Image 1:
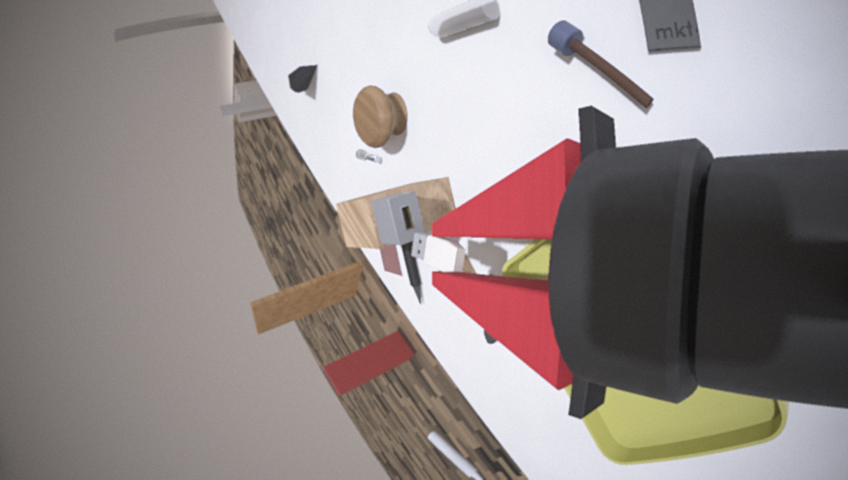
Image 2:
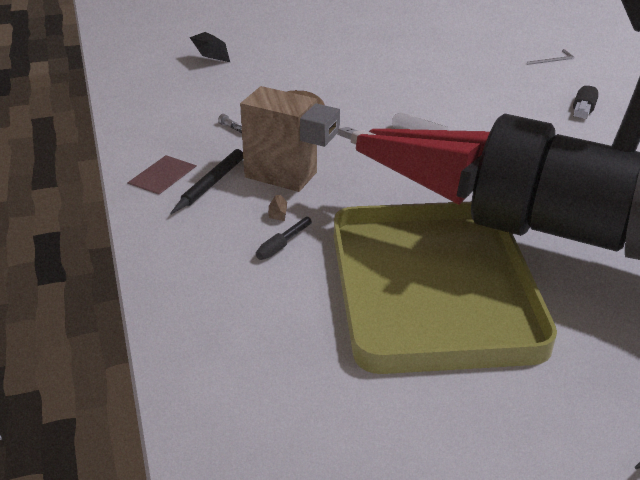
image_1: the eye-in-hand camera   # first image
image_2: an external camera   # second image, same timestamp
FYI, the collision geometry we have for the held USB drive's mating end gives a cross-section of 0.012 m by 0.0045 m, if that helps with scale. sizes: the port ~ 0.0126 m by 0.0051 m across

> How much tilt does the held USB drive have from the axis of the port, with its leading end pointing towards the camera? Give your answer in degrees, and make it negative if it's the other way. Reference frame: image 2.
-10
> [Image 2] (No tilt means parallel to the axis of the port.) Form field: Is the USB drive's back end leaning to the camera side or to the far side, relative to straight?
The back end leans 10° to the camera side.
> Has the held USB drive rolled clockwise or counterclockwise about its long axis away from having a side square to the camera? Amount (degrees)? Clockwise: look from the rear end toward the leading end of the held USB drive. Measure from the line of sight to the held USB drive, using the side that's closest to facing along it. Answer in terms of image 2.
Counterclockwise, 17 degrees
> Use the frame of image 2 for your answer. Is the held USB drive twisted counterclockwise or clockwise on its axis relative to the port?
Clockwise
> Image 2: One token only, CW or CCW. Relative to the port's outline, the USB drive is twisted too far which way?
CW
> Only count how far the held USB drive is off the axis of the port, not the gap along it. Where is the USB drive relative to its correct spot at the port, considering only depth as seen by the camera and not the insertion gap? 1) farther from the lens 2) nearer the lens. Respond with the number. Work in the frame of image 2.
2
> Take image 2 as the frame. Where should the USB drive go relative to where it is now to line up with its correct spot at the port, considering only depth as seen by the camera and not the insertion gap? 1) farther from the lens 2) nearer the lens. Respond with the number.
1
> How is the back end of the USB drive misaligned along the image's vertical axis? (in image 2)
Tilted down
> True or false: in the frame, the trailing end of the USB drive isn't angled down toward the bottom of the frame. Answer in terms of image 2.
False
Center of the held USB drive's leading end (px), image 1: x=416, y=244
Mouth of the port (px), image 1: x=407, y=217
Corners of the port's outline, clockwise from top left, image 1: x=401, y=207, x=408, y=205, x=414, y=227, x=406, y=230
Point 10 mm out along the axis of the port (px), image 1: x=418, y=217
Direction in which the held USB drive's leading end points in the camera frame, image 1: [-0.64, -0.21, 0.74]
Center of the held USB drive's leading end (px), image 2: x=342, y=130
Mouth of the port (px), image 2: x=332, y=127
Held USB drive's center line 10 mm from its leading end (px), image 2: x=354, y=135
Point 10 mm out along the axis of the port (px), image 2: x=345, y=130
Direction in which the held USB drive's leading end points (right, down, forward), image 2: [-0.79, -0.38, 0.48]
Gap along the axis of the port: 13.0 mm
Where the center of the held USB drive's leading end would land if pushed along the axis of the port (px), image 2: x=325, y=126
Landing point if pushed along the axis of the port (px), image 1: x=402, y=243
